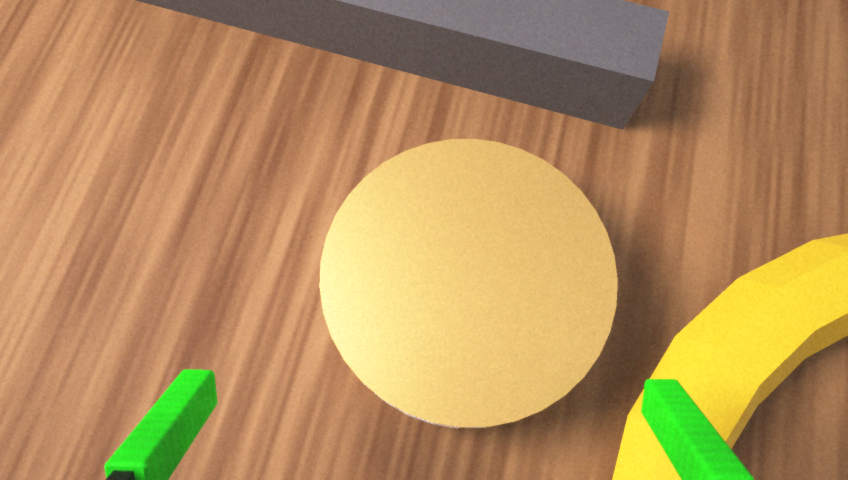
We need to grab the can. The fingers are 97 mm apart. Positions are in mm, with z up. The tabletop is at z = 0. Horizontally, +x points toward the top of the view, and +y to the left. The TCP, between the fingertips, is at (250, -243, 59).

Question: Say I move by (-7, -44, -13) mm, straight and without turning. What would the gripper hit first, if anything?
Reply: Nothing

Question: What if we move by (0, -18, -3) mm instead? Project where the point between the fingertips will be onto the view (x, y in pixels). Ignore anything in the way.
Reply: (505, 392)
